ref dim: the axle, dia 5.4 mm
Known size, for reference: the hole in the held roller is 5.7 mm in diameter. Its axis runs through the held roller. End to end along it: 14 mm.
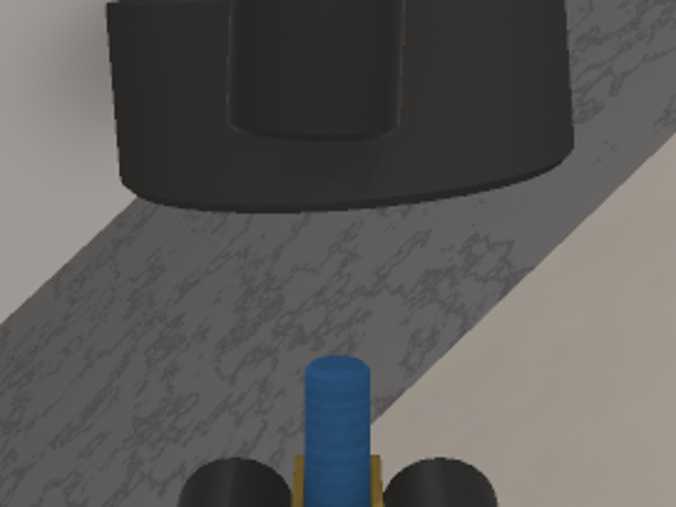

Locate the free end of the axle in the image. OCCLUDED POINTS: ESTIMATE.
[337, 363]

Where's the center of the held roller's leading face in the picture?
[347, 165]

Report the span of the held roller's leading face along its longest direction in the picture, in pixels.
454

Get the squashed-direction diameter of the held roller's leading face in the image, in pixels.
81

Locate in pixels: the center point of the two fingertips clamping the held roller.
[335, 84]

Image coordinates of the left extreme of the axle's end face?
[311, 363]

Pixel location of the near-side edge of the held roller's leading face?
[349, 213]

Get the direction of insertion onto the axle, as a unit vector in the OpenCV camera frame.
[0.00, 1.00, 0.02]

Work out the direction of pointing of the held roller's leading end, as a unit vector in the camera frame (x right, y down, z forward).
[0.08, 1.00, 0.06]

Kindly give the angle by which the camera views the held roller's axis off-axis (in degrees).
80

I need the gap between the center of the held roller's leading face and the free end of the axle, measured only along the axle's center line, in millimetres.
16.5

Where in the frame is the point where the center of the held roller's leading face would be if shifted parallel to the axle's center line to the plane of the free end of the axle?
[348, 369]

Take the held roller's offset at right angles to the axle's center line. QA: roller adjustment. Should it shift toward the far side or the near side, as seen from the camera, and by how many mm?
Far side, 1.9 mm

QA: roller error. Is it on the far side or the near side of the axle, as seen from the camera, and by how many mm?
Near side, 1.9 mm

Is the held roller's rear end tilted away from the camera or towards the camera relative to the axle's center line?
Towards

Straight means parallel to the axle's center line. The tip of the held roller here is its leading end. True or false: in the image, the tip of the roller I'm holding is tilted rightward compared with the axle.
True

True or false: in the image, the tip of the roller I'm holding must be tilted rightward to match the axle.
False
